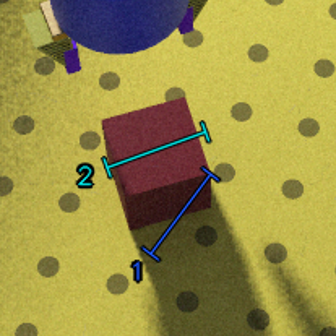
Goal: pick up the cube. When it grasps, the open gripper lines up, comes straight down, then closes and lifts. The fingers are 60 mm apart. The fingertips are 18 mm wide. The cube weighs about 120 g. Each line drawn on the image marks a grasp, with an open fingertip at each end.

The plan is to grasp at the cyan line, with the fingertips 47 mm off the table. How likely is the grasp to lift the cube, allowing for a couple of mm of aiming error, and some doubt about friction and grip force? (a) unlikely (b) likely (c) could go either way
b
